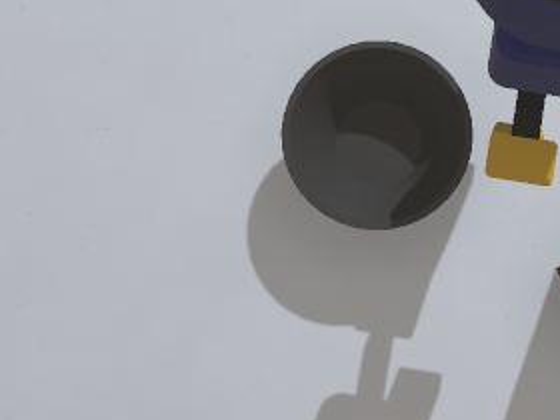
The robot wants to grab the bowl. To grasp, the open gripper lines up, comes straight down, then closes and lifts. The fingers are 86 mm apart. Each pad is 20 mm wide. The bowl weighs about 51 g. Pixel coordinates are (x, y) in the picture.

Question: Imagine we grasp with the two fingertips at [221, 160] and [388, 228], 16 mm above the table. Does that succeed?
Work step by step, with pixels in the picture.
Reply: Way in: a finger hits the bowl at [386, 228].
Answer: No
